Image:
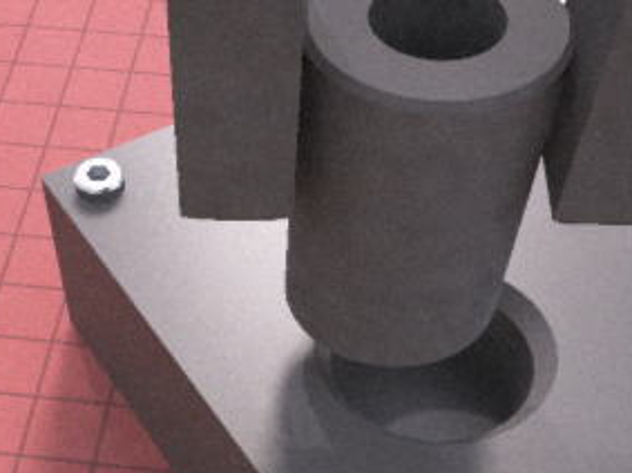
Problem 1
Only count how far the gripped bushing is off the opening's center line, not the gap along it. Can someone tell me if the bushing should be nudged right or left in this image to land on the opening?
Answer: It should be nudged right.
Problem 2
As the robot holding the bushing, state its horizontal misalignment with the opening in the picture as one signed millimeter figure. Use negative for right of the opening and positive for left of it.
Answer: +6 mm
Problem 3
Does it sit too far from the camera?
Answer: Yes.
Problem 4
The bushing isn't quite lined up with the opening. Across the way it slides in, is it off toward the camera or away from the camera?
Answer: away
